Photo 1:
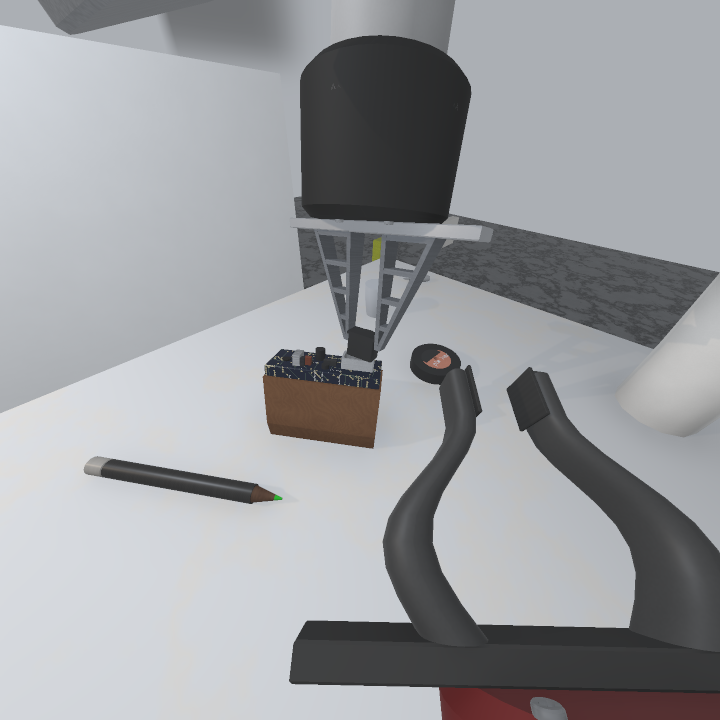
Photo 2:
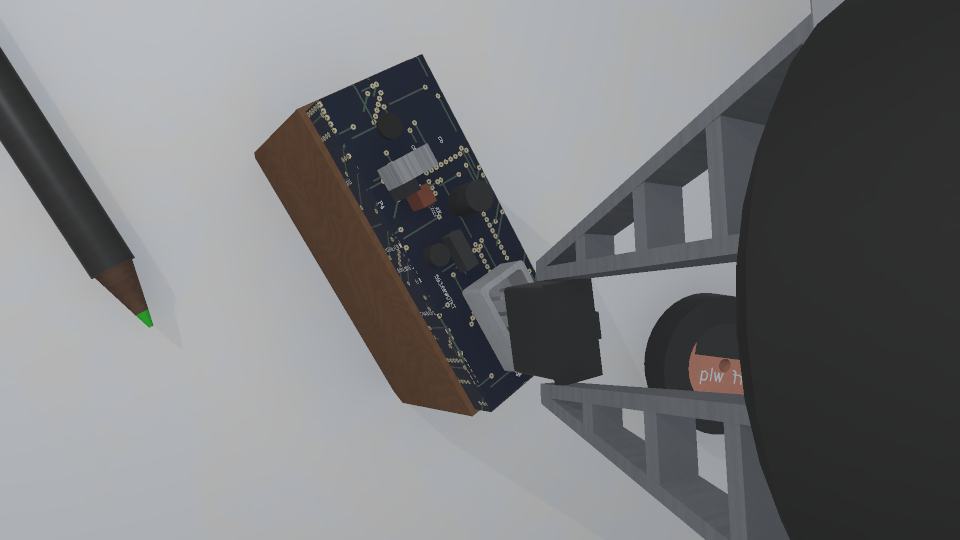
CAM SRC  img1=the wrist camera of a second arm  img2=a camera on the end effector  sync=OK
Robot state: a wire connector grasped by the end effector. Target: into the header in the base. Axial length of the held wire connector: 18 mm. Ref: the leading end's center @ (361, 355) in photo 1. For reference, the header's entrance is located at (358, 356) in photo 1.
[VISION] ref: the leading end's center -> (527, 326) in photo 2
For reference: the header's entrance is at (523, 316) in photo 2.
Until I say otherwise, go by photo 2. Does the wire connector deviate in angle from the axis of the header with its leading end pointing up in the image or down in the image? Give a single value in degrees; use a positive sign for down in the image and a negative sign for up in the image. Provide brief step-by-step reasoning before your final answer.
Leading end at (527, 326)
10 mm back along its center line: (553, 328)
If it were straight, that would be at (554, 325)
The difference has a component of 3.3 px down in the image
At about 4.56 px/mm, that's 3.3 / 4.56 = 0.7 mm
Its back end leans asin(0.7 / 10) = 4° that way, so its leading end points up in the image
Final answer: -4
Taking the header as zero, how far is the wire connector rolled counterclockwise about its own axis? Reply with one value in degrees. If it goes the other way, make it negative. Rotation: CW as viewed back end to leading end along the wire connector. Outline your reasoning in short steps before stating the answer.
Across its leading end, its midline runs from (522, 284) to (533, 367)
Matched to the header, that would run from (509, 289) to (545, 361)
So it's rolled about 22° clockwise
Final answer: -22
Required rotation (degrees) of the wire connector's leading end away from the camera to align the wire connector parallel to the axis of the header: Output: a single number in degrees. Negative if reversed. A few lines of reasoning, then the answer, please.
If it were straight, the wire connector would be seen about 36° from end-on
It's seen about 34° from end-on
Its back end leans 36 - 34 = 2° toward the camera, so its leading end points away from the camera
Final answer: -2
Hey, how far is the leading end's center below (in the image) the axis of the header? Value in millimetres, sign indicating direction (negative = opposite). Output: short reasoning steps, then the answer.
Leading end at (527, 326), header at (523, 316)
Gap along the axis ≈ 1.0 mm
Pushed straight in, it lands at (525, 326)
Its miss has a component of 10.1 px down in the image
Scale that way ≈ 4.28 px/mm
Offset = 10.1 / 4.28 = 2.4 mm
Final answer: 2.4
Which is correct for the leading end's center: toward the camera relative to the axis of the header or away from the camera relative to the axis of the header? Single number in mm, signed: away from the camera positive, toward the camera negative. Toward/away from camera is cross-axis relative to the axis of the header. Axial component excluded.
0.4
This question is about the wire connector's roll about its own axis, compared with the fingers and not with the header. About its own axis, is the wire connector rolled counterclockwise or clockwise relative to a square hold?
Counterclockwise
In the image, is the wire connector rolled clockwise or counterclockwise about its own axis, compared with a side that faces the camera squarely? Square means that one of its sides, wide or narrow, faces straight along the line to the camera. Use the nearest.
Counterclockwise
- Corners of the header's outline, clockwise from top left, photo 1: (346, 351), (373, 354), (371, 360), (343, 357)
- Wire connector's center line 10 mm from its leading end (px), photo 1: (363, 343)
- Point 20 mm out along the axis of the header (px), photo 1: (360, 329)
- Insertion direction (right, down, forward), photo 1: [-0.07, 0.90, 0.43]
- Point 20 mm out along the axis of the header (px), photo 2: (579, 313)
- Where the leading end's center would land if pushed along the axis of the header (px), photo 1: (361, 356)
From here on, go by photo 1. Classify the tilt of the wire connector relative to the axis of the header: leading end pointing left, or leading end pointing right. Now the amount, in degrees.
2° left
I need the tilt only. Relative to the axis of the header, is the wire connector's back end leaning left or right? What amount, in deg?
2° right
